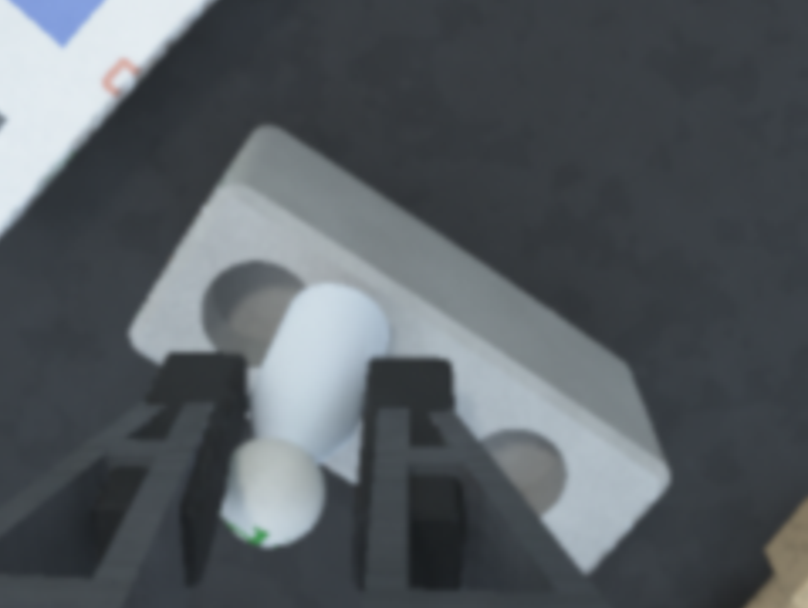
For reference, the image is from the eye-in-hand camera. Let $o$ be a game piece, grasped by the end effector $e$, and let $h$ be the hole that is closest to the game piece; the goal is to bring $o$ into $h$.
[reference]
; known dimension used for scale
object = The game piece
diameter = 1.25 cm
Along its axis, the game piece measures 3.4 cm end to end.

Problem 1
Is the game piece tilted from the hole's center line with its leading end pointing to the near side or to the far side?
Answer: Near side

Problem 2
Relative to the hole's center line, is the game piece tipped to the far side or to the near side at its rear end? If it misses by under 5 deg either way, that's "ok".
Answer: Far side

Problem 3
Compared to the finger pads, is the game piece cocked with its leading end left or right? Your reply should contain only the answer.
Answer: Right

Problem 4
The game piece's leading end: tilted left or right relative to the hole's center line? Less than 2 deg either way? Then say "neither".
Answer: Right

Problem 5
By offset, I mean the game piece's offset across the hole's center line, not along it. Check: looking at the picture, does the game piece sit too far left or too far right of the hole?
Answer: Too far right

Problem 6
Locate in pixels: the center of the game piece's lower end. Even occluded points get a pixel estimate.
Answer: [339, 323]

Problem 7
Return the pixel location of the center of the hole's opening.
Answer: [257, 315]

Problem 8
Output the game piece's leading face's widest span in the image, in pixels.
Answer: 95

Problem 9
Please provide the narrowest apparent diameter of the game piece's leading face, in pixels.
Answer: 70

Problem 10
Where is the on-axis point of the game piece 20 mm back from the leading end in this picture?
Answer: [292, 437]

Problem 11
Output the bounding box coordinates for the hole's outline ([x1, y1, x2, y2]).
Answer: [200, 260, 315, 368]

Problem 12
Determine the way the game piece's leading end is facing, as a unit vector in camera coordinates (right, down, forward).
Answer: [0.22, -0.71, 0.67]

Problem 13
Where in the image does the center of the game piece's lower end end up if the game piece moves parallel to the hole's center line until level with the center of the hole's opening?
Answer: [340, 316]

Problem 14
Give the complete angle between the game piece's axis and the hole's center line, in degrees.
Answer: 21.3
